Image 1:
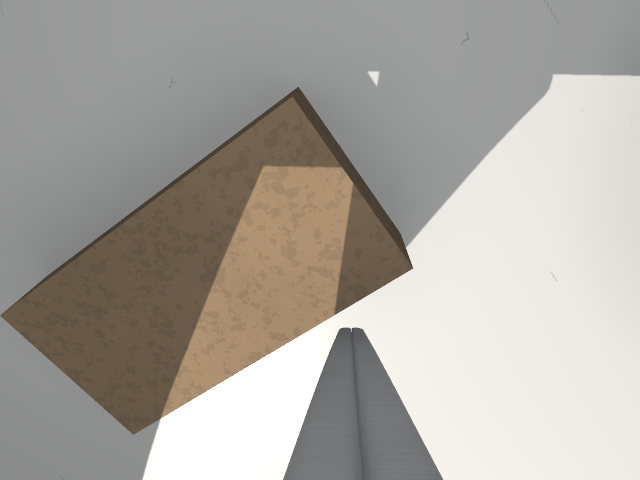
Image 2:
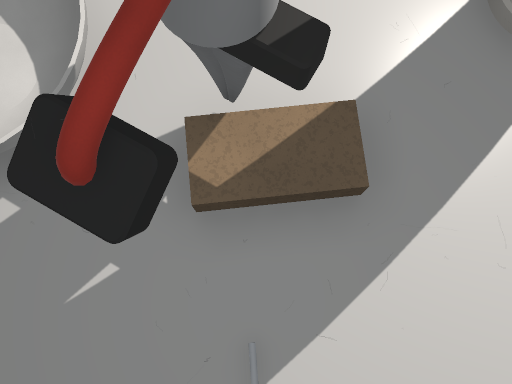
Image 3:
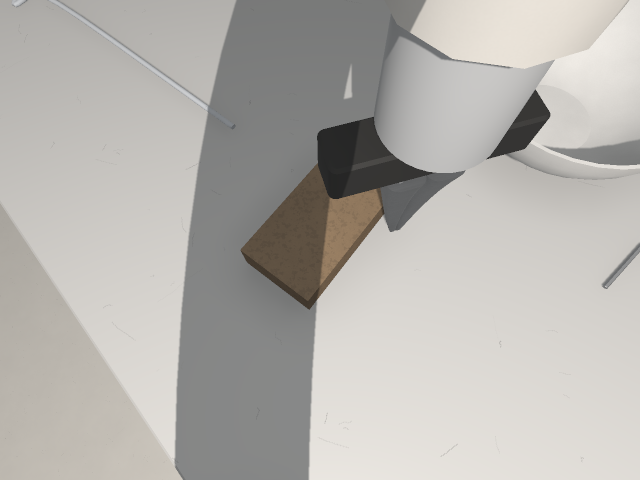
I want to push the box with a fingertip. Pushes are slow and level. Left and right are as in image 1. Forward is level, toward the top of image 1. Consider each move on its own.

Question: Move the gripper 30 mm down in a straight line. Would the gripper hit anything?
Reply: Yes

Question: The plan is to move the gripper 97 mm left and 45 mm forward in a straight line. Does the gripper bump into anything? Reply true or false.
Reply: true

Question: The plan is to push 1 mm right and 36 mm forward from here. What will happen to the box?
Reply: It slides, and turns counterclockwise by about 15° (seen from above).

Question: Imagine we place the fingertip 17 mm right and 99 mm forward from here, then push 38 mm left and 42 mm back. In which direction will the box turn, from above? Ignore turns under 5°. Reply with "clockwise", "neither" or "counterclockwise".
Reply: neither

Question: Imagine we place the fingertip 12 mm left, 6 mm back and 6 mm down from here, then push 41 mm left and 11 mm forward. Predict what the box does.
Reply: It slides, and turns clockwise by about 25° (seen from above).

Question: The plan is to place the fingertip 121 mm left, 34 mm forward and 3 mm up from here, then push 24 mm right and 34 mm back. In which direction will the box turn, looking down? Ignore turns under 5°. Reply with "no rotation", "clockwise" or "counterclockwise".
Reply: counterclockwise

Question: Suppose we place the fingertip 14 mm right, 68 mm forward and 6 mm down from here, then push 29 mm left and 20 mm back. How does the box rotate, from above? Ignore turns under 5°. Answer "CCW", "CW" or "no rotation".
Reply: no rotation

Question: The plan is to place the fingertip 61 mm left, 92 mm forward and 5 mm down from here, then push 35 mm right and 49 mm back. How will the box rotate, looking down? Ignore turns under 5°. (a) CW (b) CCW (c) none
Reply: a

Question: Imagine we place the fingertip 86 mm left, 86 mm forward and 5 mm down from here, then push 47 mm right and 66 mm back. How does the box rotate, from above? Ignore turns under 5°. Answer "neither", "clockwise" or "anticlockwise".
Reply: clockwise

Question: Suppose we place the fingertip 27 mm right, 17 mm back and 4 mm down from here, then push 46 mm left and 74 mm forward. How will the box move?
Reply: It slides, and turns counterclockwise by about 35° (seen from above).

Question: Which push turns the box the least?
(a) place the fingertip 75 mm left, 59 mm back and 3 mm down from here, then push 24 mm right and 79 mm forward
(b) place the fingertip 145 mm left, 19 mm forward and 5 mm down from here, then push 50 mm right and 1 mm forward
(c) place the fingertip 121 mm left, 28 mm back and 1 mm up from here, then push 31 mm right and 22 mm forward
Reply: (c)

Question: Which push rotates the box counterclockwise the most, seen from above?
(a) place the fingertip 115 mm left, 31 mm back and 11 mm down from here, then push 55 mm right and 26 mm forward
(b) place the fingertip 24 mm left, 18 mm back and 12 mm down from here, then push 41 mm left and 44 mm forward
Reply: (a)

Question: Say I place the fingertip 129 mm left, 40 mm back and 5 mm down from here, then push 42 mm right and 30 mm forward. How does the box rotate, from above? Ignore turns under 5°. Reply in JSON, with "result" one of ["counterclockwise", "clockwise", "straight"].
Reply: {"result": "straight"}

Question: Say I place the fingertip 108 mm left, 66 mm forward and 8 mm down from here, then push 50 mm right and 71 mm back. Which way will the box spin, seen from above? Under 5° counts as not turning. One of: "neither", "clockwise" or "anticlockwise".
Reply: anticlockwise
